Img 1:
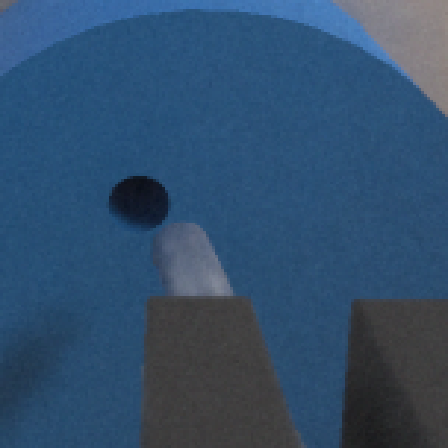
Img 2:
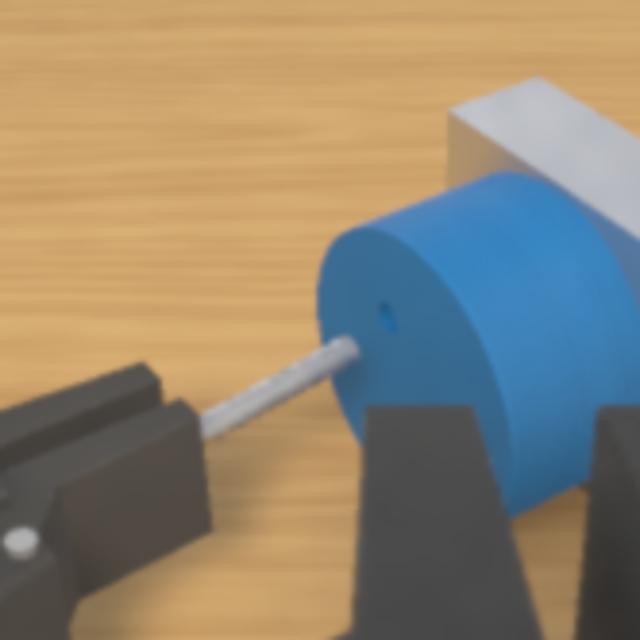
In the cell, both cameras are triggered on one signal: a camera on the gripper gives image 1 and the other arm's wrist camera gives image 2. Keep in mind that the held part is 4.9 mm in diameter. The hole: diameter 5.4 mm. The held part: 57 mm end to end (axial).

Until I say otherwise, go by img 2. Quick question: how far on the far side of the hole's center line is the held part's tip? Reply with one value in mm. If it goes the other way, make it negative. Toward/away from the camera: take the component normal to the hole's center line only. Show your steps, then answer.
Img 2: tip at (350,348), hole at (388,318)
Img 1: tip at (180,248), hole at (138,204)
Let g be the gap along the axis, d the offset away from img 2's camera, and s the offset downward in img 2
s ≈ 2.3 mm
In img 2 it looks 7.8 mm out along the axis: 0.88 g + 0.47 d = 7.8
In img 1 it looks 2.7 mm across the axis (right is positive): -0.89 d + 0.46 s = 2.7
Solving: g = 9.8 mm, d = -1.8 mm
Answer: -1.8

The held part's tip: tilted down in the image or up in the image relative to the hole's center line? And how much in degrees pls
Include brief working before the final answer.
Tip at (350,348)
20 mm back along its center line: (254,402)
If it were straight, that would be at (248,392)
The difference has a component of 12.2 px down in the image
At about 6.19 px/mm, that's 12.2 / 6.19 = 2.0 mm
Its back end leans asin(2.0 / 20) = 6° that way, so its tip points up in the image
Answer: Up, 6°

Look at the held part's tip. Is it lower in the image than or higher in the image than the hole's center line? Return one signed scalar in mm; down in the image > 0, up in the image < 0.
2.3

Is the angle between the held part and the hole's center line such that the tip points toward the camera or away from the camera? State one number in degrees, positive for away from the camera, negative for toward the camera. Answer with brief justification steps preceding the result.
If it were straight, the held part would be seen about 64° from end-on
It's seen about 62° from end-on
Its back end leans 64 - 62 = 2° toward the camera, so its tip points away from the camera
Answer: 2
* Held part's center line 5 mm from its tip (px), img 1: (190,274)
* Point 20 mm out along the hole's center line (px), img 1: (154,287)
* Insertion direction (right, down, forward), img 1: [0.01, -0.29, 0.96]
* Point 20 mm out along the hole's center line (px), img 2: (289,359)
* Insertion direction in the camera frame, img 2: [0.85, -0.33, 0.41]
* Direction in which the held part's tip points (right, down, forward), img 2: [0.80, -0.41, 0.44]
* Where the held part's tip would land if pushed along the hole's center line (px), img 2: (398,328)
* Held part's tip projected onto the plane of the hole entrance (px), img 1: (171,210)
